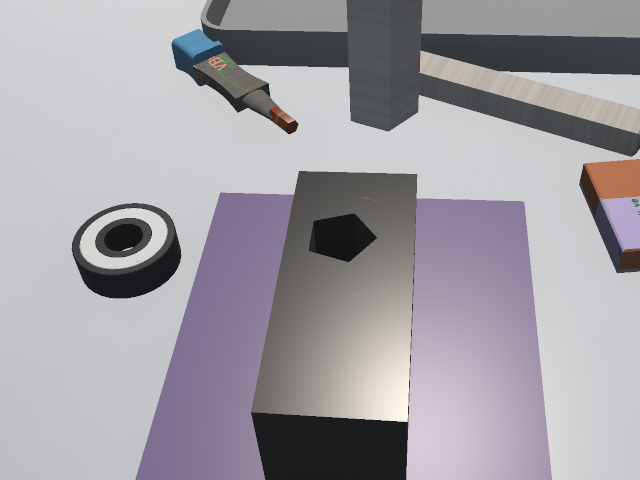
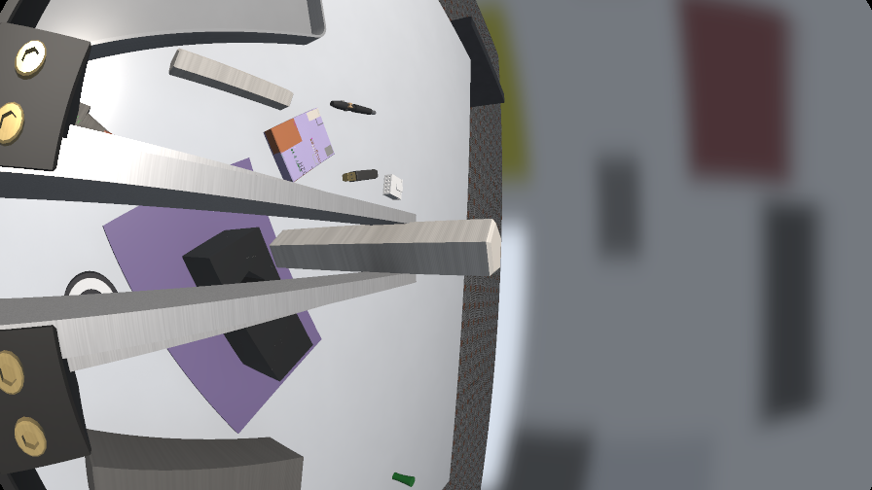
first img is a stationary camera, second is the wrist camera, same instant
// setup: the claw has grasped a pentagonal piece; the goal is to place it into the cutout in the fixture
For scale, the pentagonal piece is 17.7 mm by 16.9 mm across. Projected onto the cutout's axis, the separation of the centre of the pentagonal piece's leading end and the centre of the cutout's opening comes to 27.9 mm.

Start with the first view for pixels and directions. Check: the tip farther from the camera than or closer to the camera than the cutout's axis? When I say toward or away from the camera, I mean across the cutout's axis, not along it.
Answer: Farther

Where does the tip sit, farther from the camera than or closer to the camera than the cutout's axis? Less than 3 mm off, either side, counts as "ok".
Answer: Farther

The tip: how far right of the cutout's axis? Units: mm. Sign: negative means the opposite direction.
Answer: 12

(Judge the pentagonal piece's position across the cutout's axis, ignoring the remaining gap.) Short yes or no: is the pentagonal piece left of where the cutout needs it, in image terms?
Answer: No

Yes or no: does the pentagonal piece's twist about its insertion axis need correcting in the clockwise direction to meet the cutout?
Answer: No
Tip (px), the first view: (382, 113)
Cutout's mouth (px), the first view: (340, 236)
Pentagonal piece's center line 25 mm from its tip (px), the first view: (382, 27)
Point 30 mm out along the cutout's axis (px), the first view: (335, 149)
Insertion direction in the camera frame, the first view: [0.06, 0.71, 0.70]
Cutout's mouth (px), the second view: (252, 289)
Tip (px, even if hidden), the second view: (282, 249)
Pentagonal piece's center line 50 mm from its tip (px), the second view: (366, 249)
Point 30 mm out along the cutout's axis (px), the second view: (285, 294)
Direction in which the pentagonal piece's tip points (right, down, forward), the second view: [-0.92, 0.01, 0.39]
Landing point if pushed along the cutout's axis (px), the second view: (252, 249)
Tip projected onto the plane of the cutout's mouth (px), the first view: (382, 193)
